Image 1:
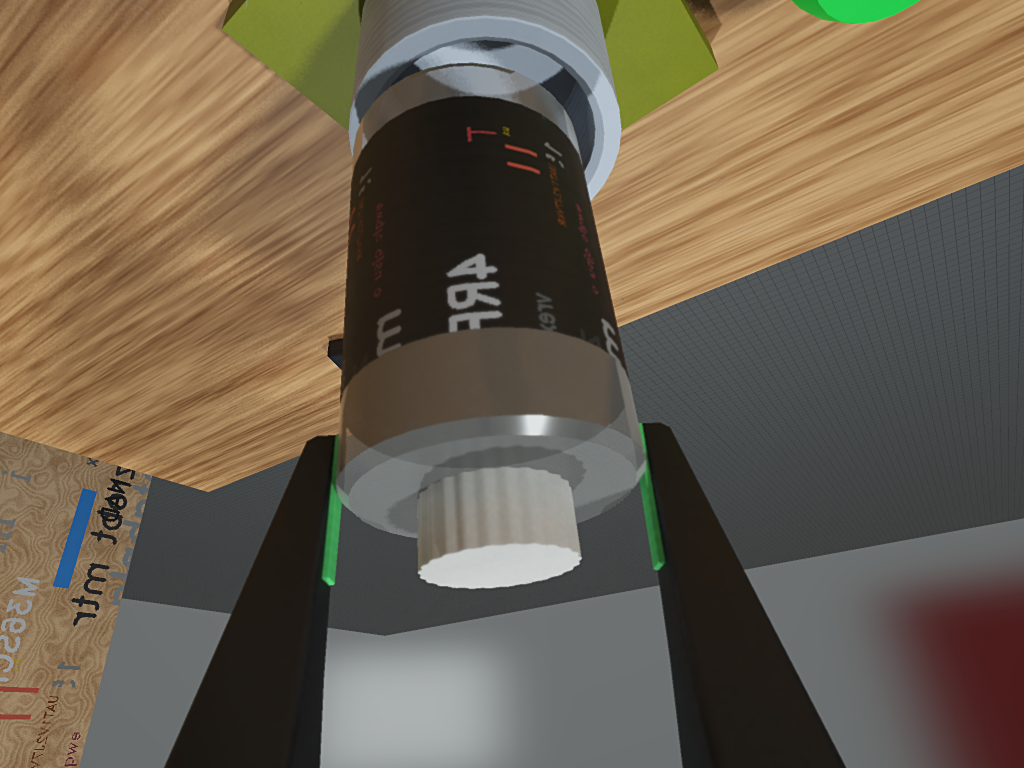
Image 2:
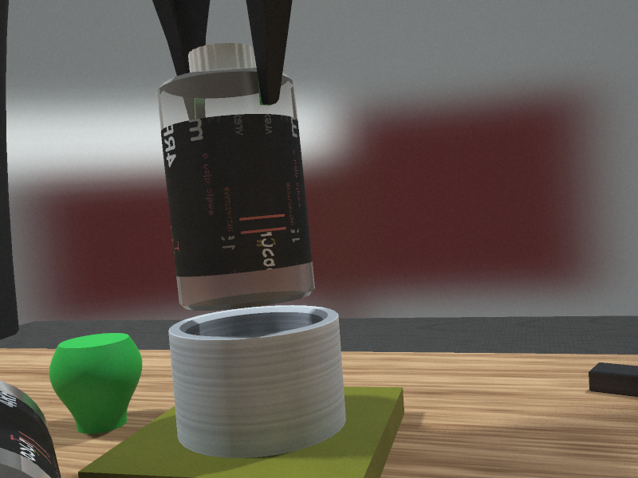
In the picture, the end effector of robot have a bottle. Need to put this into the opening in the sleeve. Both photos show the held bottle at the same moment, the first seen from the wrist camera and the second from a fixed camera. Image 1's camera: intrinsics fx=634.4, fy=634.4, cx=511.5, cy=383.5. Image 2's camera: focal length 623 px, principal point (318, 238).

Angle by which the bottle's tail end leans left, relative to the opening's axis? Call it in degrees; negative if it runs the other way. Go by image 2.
1

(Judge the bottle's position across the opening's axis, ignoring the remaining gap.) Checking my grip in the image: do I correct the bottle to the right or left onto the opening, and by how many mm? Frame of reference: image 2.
Right, 1.8 mm

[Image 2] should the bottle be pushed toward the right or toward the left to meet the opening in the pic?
toward the right

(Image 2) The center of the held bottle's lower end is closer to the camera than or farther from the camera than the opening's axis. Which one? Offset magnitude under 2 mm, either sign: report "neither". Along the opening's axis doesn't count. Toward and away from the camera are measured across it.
closer

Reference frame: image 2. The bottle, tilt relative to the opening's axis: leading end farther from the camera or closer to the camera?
closer
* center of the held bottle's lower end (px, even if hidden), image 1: (466, 161)
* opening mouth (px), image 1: (486, 151)
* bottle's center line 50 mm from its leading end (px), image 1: (481, 333)
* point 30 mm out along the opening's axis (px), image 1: (490, 240)
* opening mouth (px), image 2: (254, 320)
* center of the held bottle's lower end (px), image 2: (248, 300)
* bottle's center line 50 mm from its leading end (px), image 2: (235, 172)
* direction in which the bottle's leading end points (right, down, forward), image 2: [0.10, 0.99, 0.02]
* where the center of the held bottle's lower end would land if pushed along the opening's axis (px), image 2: (250, 323)
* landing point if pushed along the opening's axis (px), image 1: (466, 135)
